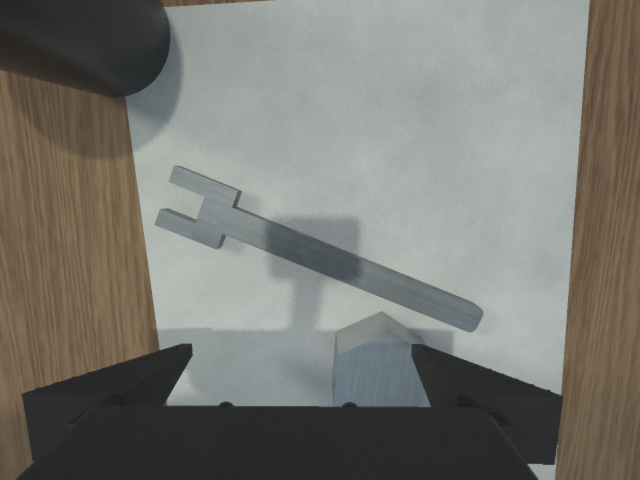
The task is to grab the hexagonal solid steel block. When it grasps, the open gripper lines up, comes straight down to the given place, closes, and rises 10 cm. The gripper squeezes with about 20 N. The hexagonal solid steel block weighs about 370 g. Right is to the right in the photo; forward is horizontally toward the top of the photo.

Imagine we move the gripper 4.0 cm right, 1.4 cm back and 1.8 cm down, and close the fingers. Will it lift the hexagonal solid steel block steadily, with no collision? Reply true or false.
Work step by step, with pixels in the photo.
Open fingertips: (286, 357) and (480, 358)
Their height above the table: 1.3 cm
Way in: clear.
The fingers overlap it by 1.2 cm from their tips.
Width at the pads: 4.7 cm
Once gripped, the pads press on it head-on.
Weight: about 370 g
Center of mass: (380, 370), 0.7 cm horizontally from the middle of where it's gripped
The pads can hold that.
Answer: true
